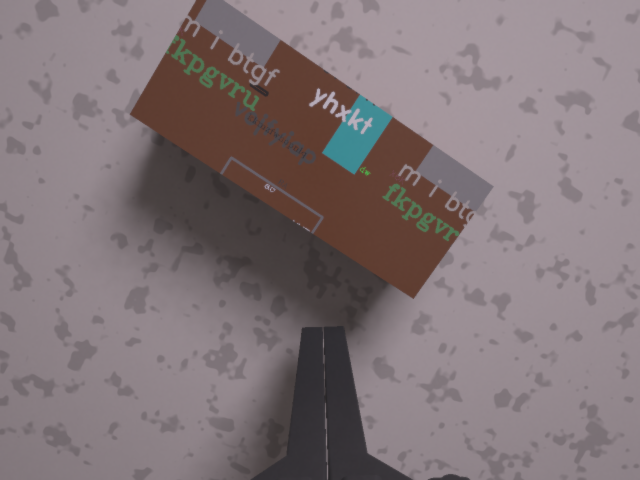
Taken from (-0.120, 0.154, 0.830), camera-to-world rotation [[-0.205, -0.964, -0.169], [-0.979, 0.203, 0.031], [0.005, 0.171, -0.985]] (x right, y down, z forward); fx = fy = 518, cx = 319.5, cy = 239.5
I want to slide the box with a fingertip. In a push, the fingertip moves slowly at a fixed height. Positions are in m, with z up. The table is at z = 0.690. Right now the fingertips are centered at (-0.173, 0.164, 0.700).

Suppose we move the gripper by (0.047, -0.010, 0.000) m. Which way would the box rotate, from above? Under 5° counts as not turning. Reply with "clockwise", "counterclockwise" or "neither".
counterclockwise

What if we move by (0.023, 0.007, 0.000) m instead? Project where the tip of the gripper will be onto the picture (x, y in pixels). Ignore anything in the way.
(278, 277)

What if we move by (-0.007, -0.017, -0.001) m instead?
(389, 366)

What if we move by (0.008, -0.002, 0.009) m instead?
(327, 338)
